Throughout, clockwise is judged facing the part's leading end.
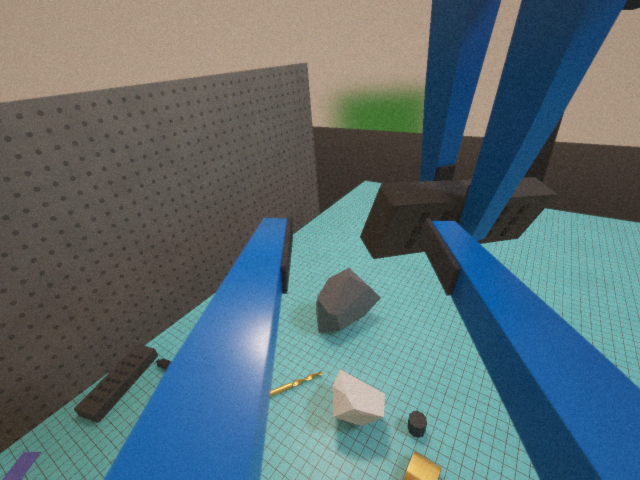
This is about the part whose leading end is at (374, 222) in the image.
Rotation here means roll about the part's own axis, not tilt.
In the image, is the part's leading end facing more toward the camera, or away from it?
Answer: Toward
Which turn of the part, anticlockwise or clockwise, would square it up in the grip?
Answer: Anticlockwise
